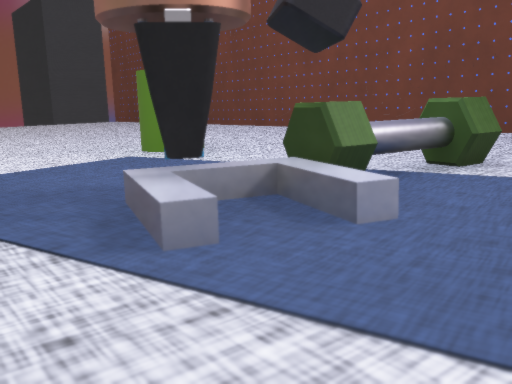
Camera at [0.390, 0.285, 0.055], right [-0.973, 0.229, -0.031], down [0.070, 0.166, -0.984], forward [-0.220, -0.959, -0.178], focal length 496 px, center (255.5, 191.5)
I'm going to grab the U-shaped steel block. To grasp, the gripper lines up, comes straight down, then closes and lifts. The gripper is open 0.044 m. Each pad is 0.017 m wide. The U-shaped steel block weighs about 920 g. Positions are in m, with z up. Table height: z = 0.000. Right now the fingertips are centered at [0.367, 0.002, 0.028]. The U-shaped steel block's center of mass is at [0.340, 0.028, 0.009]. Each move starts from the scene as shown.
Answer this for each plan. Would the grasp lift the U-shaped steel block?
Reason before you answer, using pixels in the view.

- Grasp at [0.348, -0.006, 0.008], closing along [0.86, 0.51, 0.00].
Open fingertips: [184, 187] and [241, 177]
Their height above the table: 0.008 m
Way in: a finger hits the U-shaped steel block at [257, 161].
Answer: No

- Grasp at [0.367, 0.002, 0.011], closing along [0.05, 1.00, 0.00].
Open fingertips: [182, 177] and [185, 189]
Their height above the table: 0.011 m
Way in: a finger hits the U-shaped steel block at [167, 177].
Answer: No
